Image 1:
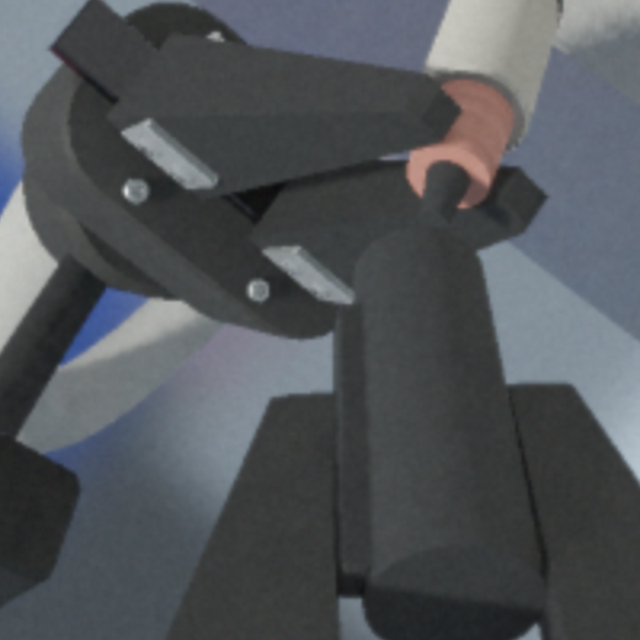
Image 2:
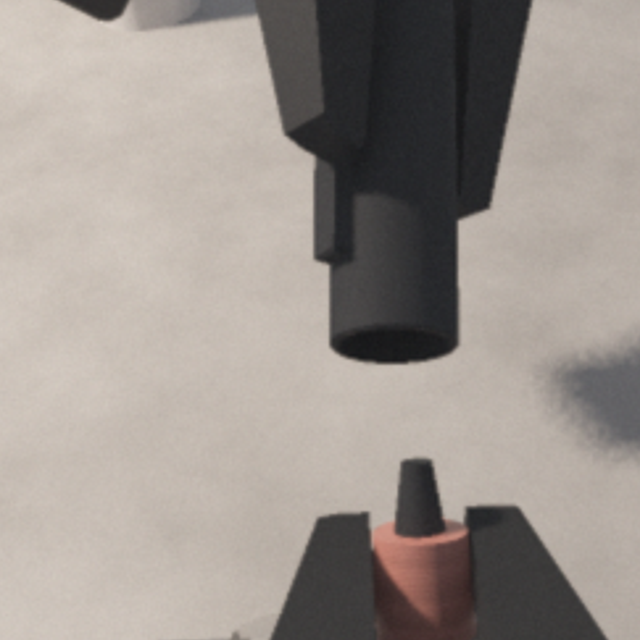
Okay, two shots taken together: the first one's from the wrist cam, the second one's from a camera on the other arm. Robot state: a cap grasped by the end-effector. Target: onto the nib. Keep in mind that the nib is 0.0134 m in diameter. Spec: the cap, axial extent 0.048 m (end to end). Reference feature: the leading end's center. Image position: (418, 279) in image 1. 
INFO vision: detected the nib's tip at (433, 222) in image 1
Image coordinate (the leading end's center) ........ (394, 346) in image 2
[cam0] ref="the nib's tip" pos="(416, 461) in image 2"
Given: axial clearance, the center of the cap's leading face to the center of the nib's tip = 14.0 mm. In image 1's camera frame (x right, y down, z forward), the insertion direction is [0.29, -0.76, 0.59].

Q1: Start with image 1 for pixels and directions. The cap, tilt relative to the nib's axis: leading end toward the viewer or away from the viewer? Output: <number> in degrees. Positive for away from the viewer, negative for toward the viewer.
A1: 16
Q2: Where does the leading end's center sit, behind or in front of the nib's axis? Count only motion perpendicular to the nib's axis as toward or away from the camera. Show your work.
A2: Image 1: leading end at (418, 279), nib at (433, 222)
Image 2: leading end at (394, 346), nib at (416, 461)
Let g be the gap along the axis, d the offset away from image 1's camera, and s the offset to the right in image 1
s ≈ 0.6 mm
In image 1 it looks 7.4 mm out along the axis: 0.74 g + 0.68 d = 7.4
In image 2 it looks 14.5 mm out along the axis: 0.98 g - 0.17 d + 0.13 s = 14.5
Solving: g = 14.0 mm, d = -4.3 mm
Answer: in front
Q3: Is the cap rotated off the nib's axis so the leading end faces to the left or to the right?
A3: left
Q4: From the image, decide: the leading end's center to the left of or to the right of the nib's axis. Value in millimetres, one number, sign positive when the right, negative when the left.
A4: 0.6
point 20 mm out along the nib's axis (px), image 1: (395, 334)
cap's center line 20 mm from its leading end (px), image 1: (430, 388)
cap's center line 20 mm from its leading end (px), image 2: (393, 199)
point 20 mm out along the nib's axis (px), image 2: (408, 298)
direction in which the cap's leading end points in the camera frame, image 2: [0.00, 0.98, -0.18]
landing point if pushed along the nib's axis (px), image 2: (399, 455)
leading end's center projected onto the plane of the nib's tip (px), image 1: (444, 202)
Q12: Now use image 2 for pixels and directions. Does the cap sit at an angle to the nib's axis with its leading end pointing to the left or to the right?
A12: left
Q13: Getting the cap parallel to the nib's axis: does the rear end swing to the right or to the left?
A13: left
